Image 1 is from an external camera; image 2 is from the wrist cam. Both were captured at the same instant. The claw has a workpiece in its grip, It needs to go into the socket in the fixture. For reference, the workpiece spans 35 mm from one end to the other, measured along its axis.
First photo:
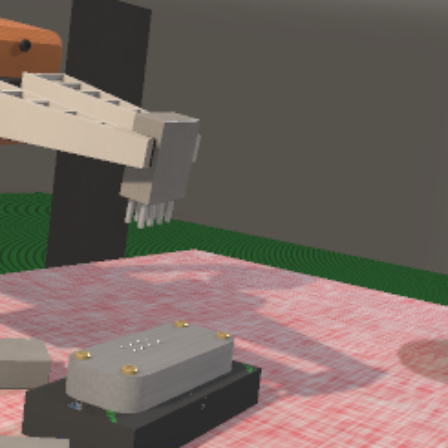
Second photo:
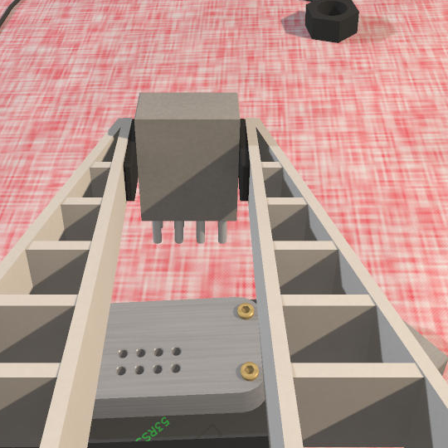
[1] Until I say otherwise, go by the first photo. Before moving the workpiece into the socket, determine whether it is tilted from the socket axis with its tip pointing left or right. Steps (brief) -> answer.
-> Tip at (147, 221)
30 mm back along its center line: (165, 132)
If it were straight, that would be at (157, 130)
The difference has a component of 7.8 px right
At about 3.11 px/mm, that's 7.8 / 3.11 = 2.5 mm
Its back end leans asin(2.5 / 30) = 5° that way, so its tip points left
=> Left
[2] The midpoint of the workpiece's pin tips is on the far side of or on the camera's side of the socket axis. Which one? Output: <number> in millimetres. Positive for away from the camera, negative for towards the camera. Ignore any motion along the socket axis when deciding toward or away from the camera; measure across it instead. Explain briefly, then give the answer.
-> The first photo: tip at (147, 221), socket at (143, 344)
The second photo: tip at (190, 233), socket at (149, 360)
Let g be the gap along the axis, d the offset away from the first photo's camera, and s the offset to the right in the first photo
s ≈ -3.0 mm
In the first photo it looks 39.1 mm out along the axis: 0.96 g + 0.28 d = 39.1
In the second photo it looks 17.1 mm across the axis (right is positive): -0.96 d - 0.26 s = 17.1
Solving: g = 45.7 mm, d = -17.0 mm
=> -17.0
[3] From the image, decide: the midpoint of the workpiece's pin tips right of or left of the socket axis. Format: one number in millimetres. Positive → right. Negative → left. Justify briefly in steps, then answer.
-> Tip at (147, 221), socket at (143, 344)
Gap along the axis ≈ 45.7 mm
Pushed straight in, it lands at (132, 358)
Its miss has a component of 9.0 px left
Scale that way ≈ 2.94 px/mm
Offset = 9.0 / 2.94 = 3.1 mm
=> -3.1
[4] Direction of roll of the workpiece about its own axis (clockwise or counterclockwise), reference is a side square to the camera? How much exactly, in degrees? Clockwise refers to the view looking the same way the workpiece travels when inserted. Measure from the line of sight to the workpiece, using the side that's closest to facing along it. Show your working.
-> Across its tip, its midline runs from (139, 218) to (156, 224)
Square to the camera, that would run from (137, 219) to (158, 223)
So it's rolled about 32° clockwise
=> Clockwise, 32 deg
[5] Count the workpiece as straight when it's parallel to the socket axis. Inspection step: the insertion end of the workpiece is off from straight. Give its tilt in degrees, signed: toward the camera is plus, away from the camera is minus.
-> -8°
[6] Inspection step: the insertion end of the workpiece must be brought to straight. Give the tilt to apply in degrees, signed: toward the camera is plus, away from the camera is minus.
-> 8°
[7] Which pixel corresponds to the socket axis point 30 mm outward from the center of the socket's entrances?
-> (152, 260)
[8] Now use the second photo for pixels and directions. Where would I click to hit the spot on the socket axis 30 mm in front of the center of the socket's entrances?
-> (132, 298)
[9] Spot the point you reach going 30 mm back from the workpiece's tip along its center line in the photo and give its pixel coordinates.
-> (188, 126)
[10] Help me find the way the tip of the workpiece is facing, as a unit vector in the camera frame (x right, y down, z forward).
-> [0.00, 0.85, 0.52]
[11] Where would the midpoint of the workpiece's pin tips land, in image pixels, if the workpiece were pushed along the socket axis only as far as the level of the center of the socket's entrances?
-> (205, 336)
